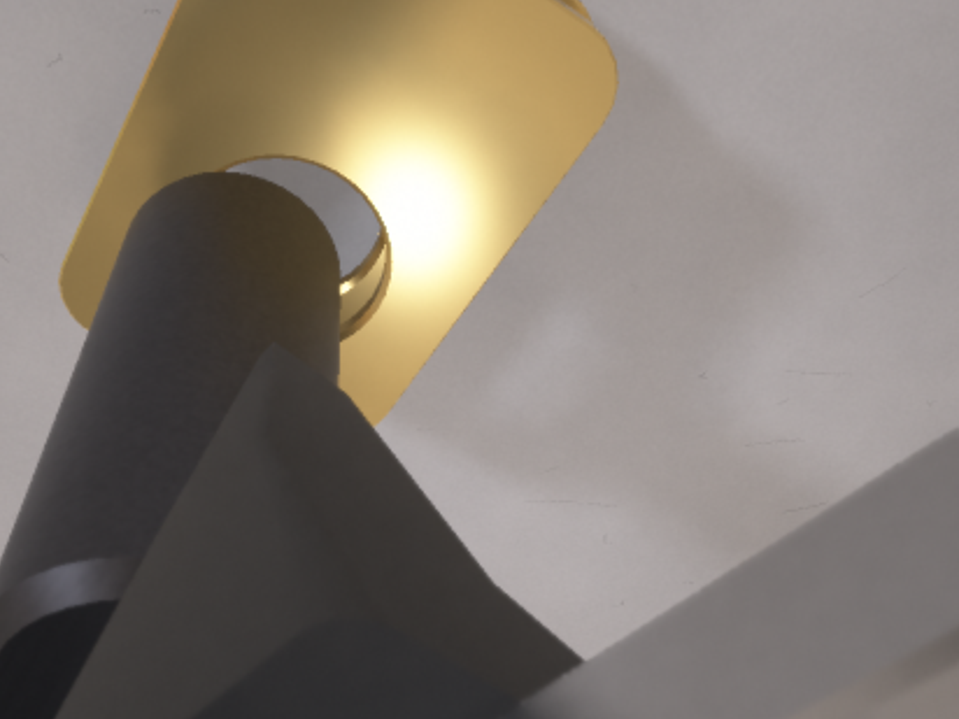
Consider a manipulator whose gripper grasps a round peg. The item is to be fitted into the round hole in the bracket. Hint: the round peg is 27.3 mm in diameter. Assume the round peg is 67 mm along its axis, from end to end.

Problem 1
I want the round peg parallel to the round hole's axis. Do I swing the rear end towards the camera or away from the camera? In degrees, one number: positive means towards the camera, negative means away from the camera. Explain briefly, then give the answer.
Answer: Tip at (234, 267)
30 mm back along its center line: (207, 406)
If it were straight, that would be at (207, 406)
The difference has a component of 0.0 px towards the camera
At about 7.61 px/mm, that's 0.0 / 7.61 = 0.0 mm
Its rear end leans asin(0.0 / 30) = 0° that way
=> 0

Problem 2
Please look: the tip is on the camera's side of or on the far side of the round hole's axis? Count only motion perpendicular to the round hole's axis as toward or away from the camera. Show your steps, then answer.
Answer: Tip at (234, 267), round hole at (282, 261)
Gap along the axis ≈ 11.0 mm
Pushed straight in, it lands at (241, 227)
Its miss has a component of 26.0 px towards the camera
Scale that way ≈ 6.51 px/mm
Offset = 26.0 / 6.51 = 4.0 mm
=> camera's side

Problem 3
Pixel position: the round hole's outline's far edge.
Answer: (267, 347)

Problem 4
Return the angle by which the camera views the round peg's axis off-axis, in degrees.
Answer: 29°

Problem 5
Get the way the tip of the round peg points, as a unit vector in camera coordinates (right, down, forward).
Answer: [-0.05, -0.64, 0.77]
